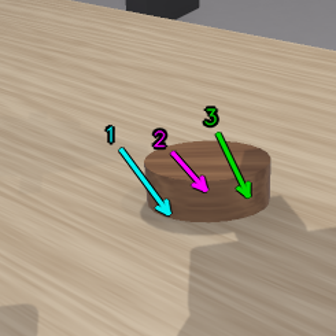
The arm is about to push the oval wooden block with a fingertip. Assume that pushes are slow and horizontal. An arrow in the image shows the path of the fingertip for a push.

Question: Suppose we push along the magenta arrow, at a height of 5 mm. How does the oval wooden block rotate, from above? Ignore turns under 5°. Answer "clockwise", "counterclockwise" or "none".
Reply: none
